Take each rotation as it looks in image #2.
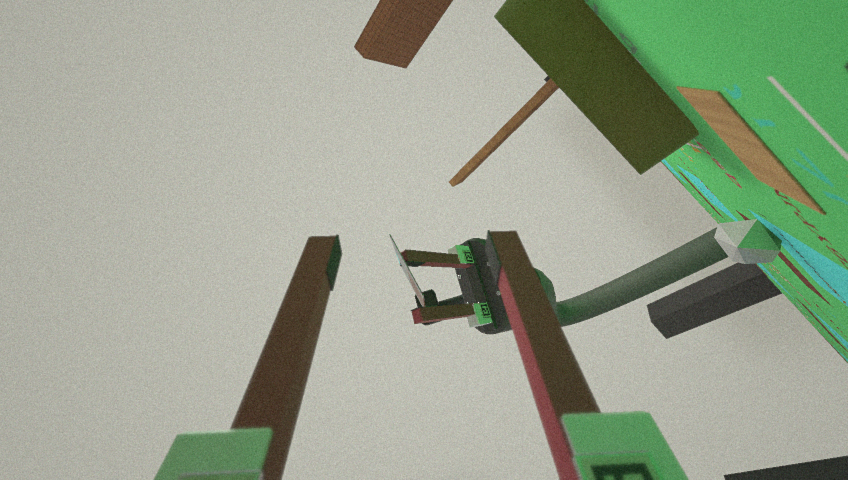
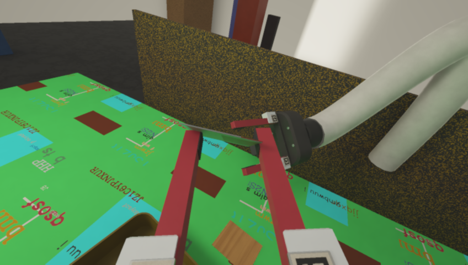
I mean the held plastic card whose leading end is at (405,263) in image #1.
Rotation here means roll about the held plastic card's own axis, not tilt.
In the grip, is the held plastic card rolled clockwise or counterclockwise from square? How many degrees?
clockwise, 14.6°

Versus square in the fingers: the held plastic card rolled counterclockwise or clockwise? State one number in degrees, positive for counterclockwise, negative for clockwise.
-14.6
